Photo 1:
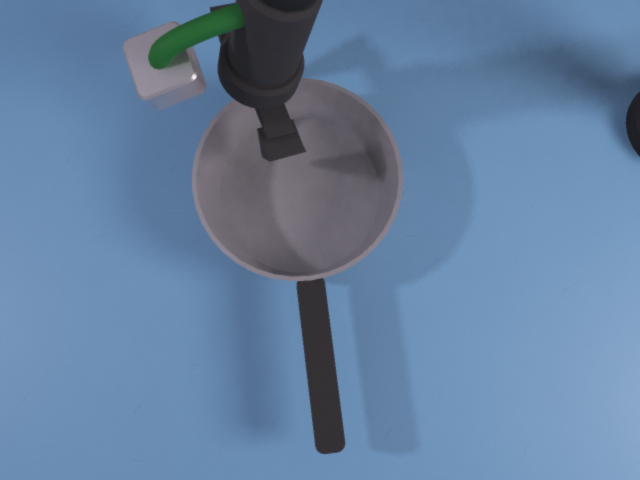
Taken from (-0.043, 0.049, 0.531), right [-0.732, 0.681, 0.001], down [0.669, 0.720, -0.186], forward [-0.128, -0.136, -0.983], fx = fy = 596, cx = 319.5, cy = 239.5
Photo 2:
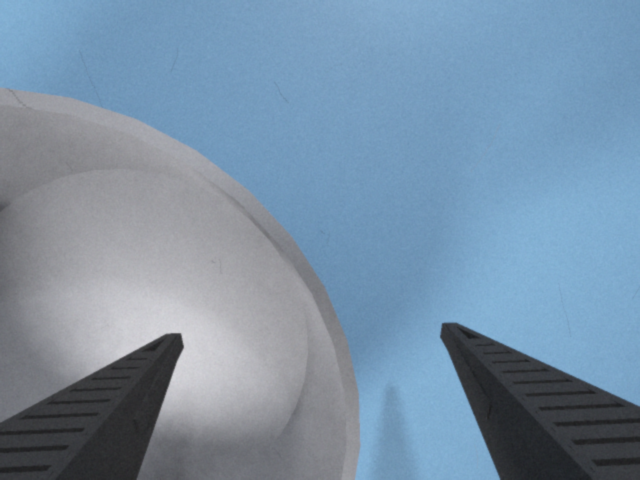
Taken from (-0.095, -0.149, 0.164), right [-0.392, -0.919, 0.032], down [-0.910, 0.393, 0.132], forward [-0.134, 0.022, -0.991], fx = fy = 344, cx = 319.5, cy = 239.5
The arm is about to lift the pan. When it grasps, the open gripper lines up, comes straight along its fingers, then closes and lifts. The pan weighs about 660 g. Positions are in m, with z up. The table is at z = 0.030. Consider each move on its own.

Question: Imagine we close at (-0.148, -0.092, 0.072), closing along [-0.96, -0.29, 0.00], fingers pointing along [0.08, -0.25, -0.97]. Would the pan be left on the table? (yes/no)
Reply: yes

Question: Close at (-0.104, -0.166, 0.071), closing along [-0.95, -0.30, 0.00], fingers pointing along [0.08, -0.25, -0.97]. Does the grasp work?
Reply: No
